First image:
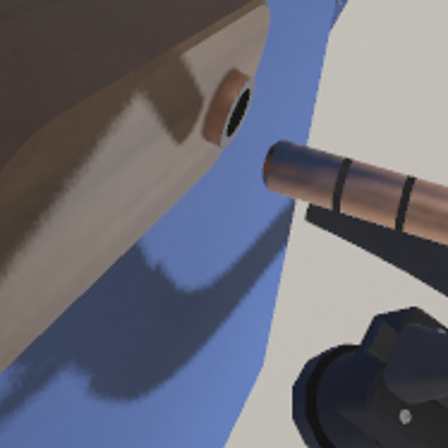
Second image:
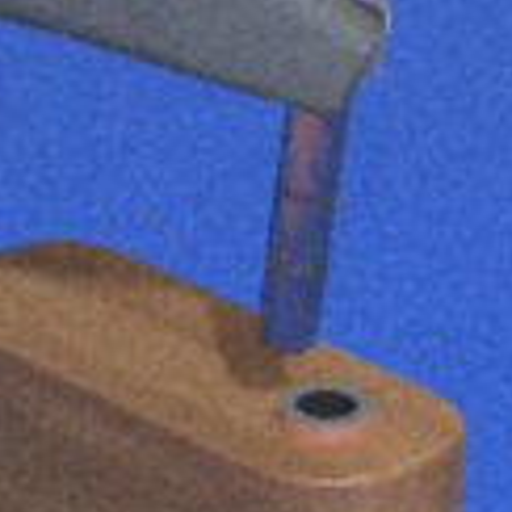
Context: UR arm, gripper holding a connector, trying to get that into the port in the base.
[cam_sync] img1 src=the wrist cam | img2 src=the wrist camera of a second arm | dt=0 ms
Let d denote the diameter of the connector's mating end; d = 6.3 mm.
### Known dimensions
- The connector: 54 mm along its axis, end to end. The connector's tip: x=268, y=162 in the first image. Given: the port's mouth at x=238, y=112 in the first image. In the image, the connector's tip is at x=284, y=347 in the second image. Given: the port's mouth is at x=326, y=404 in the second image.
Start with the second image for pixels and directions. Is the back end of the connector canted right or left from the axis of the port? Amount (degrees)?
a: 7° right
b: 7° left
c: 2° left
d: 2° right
a
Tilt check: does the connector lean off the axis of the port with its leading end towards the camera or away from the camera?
towards
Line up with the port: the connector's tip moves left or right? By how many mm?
right, 4.4 mm
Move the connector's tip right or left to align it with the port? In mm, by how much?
right, 4.4 mm
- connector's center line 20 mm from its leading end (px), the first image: x=431, y=210
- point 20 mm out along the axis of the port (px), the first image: x=386, y=180
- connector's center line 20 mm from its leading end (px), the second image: x=310, y=161
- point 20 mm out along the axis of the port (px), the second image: x=330, y=227
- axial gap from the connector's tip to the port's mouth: 6.4 mm
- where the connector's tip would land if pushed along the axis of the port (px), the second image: x=283, y=402
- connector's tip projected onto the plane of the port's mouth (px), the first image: x=222, y=141
